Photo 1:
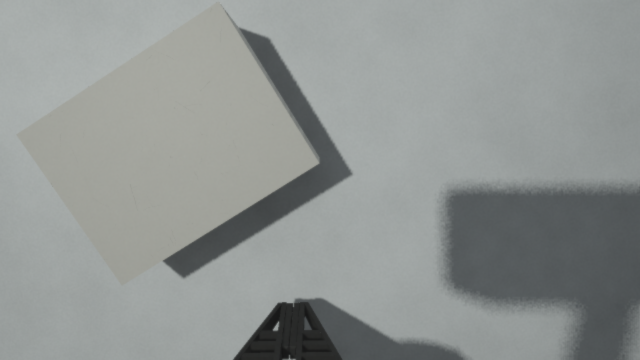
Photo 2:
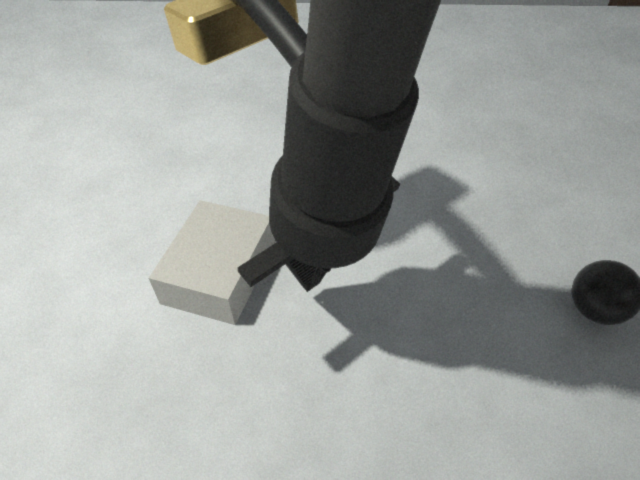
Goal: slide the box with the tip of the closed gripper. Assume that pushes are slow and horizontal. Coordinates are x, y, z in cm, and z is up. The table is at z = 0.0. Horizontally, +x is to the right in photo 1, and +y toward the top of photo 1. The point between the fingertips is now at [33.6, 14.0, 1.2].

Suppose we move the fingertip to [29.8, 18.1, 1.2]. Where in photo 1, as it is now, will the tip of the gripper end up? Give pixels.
[180, 194]

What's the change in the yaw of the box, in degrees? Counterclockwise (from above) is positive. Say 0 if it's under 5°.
-21
